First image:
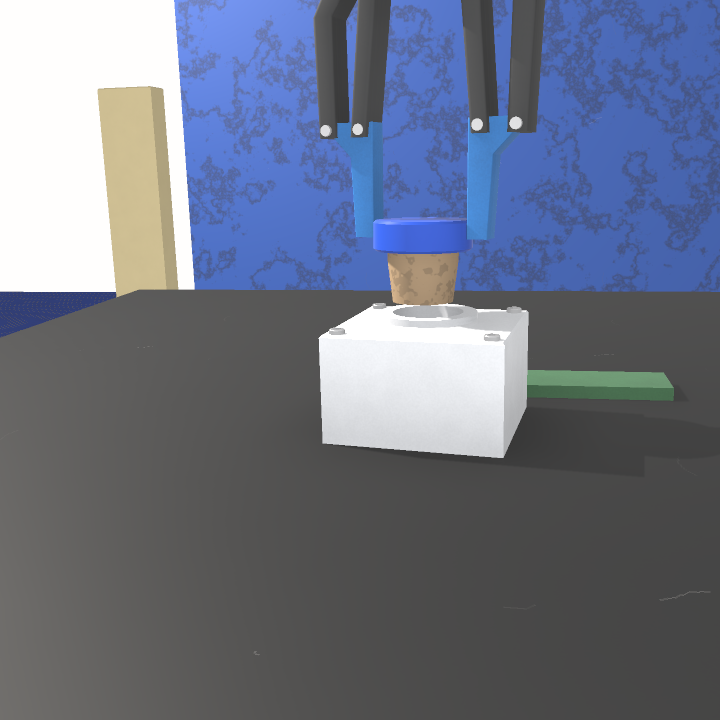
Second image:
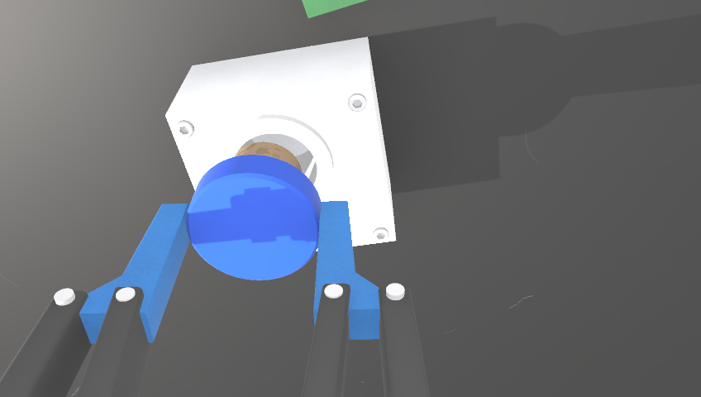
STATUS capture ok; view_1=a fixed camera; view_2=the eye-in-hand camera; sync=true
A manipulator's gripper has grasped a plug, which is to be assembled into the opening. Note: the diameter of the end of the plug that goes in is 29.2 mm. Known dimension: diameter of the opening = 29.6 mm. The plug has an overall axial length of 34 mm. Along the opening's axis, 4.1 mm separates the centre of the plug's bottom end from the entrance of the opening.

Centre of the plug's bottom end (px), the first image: (422, 300)
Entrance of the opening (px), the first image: (428, 311)
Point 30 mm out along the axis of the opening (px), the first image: (427, 239)
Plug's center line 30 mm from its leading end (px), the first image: (423, 228)
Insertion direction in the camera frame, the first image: [0.03, 0.97, 0.23]
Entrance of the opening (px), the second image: (275, 169)
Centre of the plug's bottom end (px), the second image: (266, 173)
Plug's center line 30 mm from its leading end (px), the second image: (255, 224)
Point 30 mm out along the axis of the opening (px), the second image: (266, 221)
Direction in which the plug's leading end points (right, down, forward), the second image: [-0.01, -0.57, 0.82]
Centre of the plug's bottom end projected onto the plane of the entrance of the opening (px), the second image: (267, 167)
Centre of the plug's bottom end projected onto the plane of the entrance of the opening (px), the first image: (422, 310)

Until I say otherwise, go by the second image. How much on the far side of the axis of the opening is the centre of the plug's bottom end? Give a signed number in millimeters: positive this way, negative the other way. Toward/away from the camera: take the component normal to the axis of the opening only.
0

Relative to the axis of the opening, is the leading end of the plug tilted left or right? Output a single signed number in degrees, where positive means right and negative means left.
0
